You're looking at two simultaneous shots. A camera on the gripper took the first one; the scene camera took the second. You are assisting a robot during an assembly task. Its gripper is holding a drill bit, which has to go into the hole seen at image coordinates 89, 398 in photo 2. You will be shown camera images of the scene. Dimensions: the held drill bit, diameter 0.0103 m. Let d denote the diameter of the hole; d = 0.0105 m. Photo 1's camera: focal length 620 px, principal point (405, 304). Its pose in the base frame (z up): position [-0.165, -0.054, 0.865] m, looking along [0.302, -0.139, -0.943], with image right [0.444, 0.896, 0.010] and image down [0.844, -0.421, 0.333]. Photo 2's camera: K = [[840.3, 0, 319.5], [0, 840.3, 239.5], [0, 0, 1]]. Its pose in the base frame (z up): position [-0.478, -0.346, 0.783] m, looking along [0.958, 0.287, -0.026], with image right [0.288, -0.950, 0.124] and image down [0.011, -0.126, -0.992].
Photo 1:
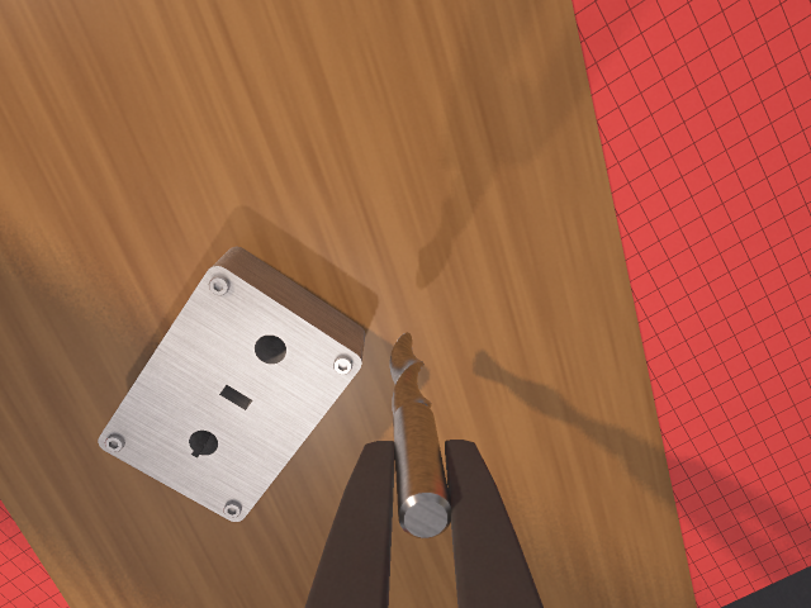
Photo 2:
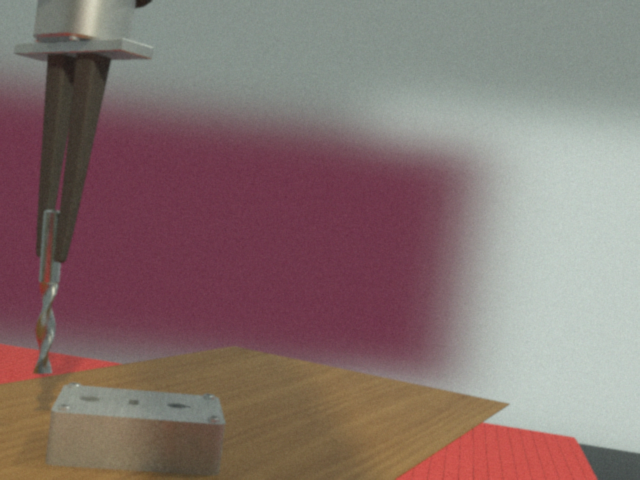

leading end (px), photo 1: (404, 346)
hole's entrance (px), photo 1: (270, 349)
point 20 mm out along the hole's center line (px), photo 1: (257, 376)
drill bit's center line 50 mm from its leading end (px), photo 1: (414, 423)
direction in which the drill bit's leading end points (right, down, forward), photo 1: [-0.05, -0.31, 0.95]
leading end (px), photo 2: (42, 372)
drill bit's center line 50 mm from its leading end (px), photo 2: (49, 278)
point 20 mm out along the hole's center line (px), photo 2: (94, 359)
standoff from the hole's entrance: 3.6 mm
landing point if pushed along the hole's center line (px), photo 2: (41, 379)
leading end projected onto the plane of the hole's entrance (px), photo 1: (404, 342)

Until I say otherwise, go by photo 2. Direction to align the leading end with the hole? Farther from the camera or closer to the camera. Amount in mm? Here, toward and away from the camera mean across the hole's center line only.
closer, 36.1 mm

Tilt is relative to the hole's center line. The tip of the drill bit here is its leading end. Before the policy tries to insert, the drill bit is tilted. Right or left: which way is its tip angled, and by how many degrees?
Right, 2 degrees

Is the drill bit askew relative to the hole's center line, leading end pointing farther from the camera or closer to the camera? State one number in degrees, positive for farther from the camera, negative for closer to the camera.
-1
